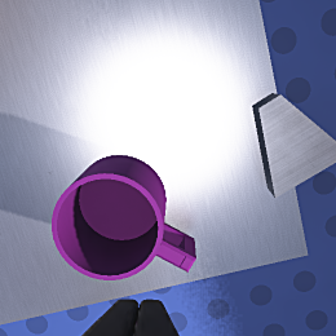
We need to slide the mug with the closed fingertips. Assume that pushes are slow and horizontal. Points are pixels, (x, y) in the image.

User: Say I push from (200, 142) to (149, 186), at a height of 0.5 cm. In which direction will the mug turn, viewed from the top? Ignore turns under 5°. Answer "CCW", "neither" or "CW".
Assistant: neither
